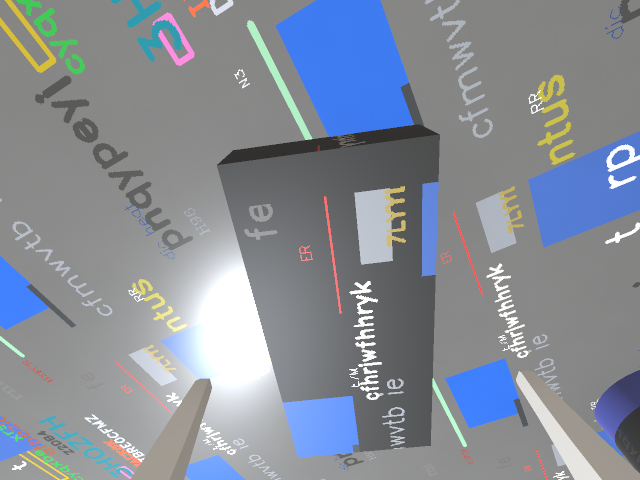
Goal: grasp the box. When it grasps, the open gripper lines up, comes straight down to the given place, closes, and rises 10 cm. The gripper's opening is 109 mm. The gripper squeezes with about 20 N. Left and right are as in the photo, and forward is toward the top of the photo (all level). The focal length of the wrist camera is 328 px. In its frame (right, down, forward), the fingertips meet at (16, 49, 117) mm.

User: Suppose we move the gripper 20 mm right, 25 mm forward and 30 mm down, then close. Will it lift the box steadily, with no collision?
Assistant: No
